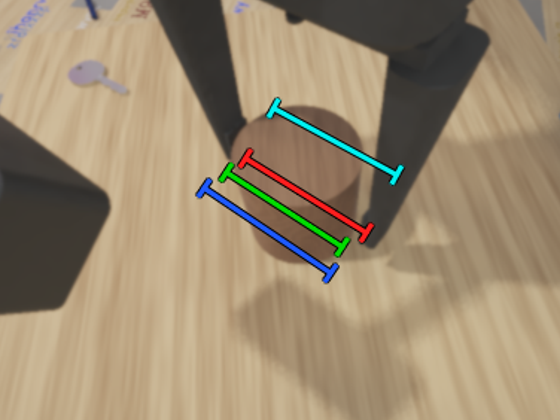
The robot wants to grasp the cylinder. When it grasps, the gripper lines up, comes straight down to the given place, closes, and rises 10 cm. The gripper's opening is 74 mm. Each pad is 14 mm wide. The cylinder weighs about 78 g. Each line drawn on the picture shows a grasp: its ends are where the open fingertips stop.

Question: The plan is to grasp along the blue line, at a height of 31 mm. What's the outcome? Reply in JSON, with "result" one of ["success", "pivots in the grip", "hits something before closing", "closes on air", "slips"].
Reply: {"result": "slips"}
